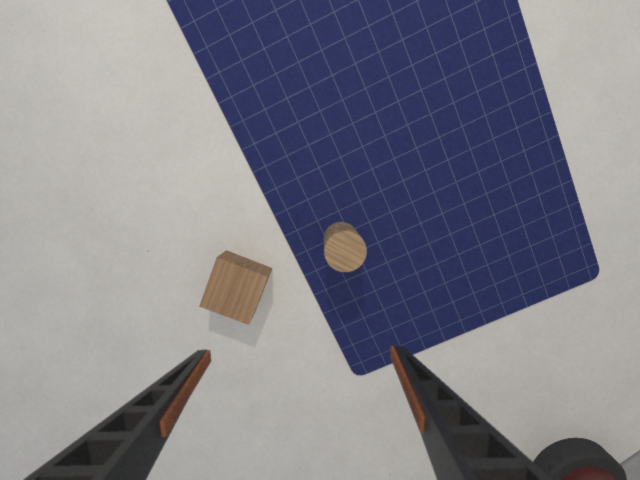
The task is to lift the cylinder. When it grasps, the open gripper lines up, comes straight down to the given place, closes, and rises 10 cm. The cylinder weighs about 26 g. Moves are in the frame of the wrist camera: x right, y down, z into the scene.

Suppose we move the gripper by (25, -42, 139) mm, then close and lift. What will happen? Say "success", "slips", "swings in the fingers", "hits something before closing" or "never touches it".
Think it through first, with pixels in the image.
Open fingertips: (298, 244) and (381, 243)
Their height above the table: 29 mm
Way in: clear.
The fingers overlap it by 22 mm from their tips.
Width at the pads: 32 mm
Once gripped, the pads press on it head-on.
Weight: about 26 g
Center of mass: (343, 244), 2 mm horizontally from the middle of where it's gripped
The pads can hold that.
Answer: success

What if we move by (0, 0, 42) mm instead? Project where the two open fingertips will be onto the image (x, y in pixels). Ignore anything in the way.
(239, 325) and (372, 323)

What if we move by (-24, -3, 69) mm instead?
(211, 307) and (325, 305)

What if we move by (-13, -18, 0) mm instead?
(178, 309) and (357, 305)

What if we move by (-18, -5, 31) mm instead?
(196, 321) and (339, 318)
